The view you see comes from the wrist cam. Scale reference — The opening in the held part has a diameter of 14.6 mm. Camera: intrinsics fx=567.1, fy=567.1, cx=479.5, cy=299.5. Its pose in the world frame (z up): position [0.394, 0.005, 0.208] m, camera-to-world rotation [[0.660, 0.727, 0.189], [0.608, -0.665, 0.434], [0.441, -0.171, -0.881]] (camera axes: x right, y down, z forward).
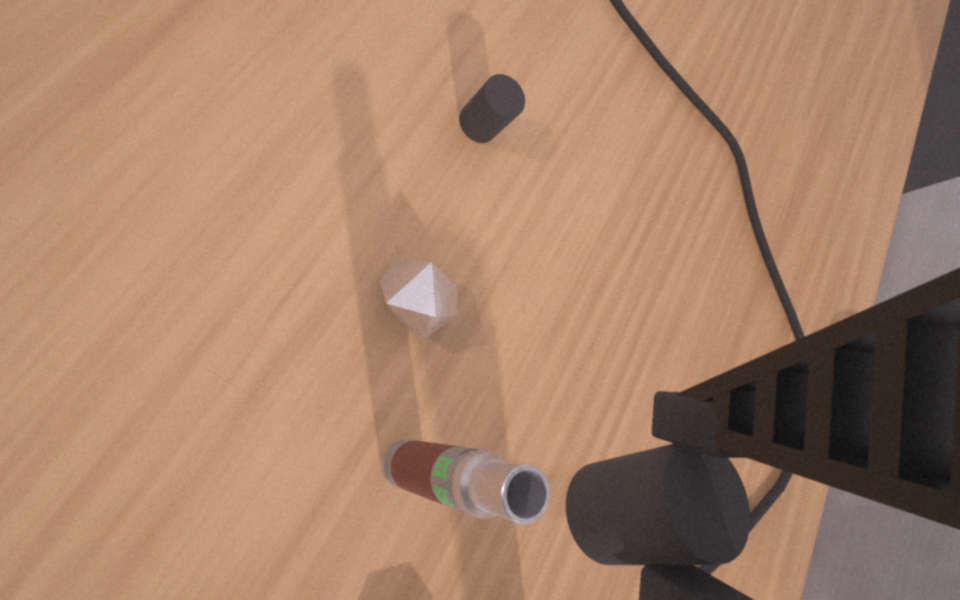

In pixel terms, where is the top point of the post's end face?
(532,465)
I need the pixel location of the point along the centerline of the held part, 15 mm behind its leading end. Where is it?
(660,505)
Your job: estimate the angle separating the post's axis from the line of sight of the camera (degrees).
32
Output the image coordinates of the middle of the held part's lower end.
(604,512)
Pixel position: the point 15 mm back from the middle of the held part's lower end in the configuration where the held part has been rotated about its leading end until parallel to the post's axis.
(660,526)
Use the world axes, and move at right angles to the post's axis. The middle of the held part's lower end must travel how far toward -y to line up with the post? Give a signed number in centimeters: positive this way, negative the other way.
0.1
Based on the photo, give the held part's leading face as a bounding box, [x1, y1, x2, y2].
[564, 462, 641, 565]
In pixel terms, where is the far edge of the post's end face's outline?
(549,500)
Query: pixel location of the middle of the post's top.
(526,494)
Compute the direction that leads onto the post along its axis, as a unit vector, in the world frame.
[0.00, 0.00, -1.00]
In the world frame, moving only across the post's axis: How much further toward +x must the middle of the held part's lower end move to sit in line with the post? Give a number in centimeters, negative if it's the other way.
-0.1
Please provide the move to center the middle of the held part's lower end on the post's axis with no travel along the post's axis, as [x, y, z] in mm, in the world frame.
[-1.3, -1.0, 0.0]
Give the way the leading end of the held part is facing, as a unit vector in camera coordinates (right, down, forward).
[-0.47, 0.38, 0.80]
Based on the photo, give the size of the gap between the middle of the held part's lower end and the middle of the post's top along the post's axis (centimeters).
2.6
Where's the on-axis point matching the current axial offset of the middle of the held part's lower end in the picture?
(597,512)
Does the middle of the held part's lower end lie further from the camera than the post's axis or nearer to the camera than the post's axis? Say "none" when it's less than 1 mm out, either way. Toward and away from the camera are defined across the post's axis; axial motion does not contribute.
further
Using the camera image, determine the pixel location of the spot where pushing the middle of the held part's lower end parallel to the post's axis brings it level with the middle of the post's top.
(533,494)
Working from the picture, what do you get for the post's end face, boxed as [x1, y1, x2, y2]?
[502, 465, 550, 524]
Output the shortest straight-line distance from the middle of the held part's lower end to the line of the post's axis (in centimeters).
0.2
